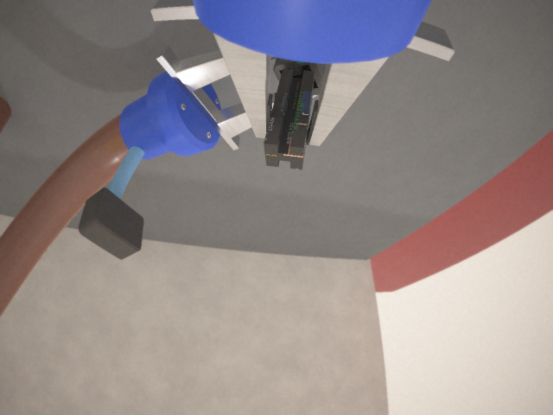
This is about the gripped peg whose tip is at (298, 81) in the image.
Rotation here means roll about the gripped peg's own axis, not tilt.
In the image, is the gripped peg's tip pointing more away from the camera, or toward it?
away
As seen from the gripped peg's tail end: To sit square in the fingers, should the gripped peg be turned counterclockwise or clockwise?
clockwise
